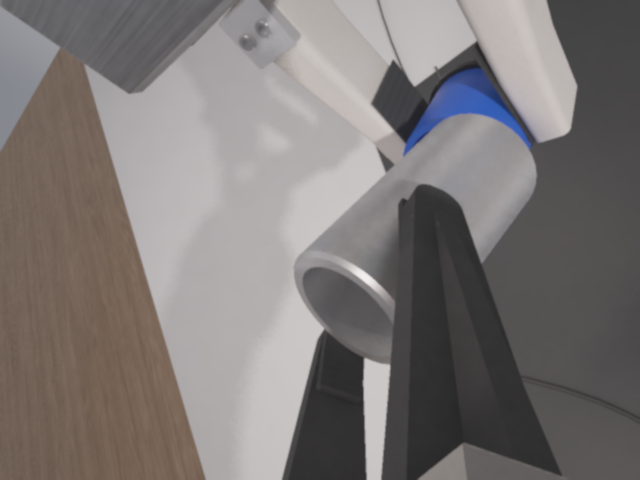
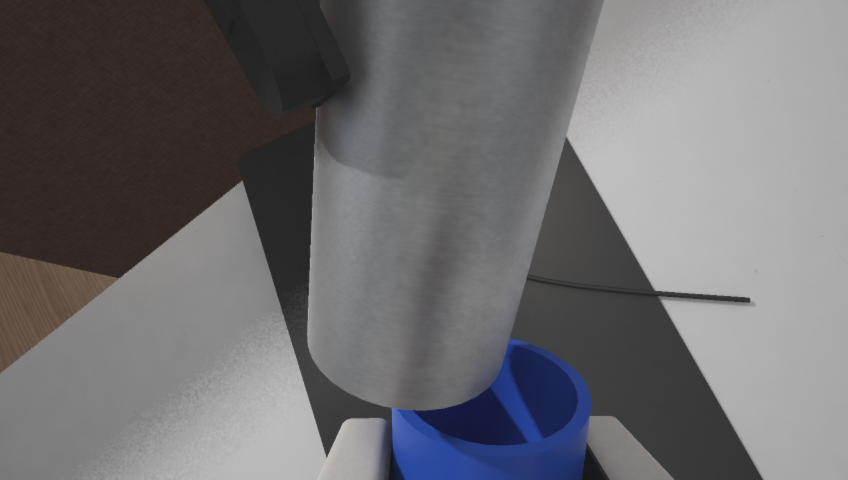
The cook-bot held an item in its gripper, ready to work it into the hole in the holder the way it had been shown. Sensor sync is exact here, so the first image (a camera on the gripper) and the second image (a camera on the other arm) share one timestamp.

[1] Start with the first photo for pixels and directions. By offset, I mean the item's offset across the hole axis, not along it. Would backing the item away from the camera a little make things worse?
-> No

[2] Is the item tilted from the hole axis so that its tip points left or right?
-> right

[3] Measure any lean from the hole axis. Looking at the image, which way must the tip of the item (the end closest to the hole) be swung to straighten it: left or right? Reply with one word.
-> left
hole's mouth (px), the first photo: x=457, y=169
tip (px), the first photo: x=476, y=167
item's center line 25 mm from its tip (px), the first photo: x=422, y=228
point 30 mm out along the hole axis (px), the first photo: x=421, y=244
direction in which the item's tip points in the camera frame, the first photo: [0.63, -0.60, 0.50]
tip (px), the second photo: x=407, y=335
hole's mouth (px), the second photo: x=488, y=383
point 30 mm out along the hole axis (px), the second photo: x=496, y=207
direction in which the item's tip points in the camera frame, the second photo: [-0.14, 0.89, 0.43]
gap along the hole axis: 12.8 mm
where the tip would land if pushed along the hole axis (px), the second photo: x=408, y=409
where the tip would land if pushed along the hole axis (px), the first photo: x=490, y=136

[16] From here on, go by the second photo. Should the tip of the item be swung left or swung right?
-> It should be swung right.

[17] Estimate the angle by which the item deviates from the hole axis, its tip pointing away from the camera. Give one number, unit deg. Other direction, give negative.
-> 8.1

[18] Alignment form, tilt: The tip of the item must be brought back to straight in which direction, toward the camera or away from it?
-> The tip must be brought back 8.1° toward the camera.
